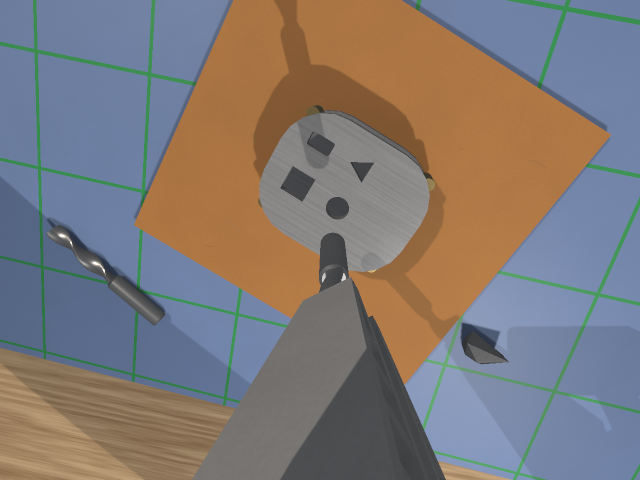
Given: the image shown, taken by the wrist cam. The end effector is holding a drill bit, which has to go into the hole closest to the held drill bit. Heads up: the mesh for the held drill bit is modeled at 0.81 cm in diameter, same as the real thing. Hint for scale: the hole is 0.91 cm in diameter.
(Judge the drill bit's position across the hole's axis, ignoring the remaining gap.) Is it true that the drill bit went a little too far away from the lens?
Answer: Yes
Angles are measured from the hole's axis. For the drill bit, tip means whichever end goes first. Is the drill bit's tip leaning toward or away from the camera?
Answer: It's leaning away from the camera.
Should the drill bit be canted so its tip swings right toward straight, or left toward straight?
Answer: Right
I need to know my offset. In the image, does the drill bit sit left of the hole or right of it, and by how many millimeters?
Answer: Right of it, 3 mm
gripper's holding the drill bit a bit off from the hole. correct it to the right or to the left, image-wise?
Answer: to the left
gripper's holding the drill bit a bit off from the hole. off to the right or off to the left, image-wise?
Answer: to the right
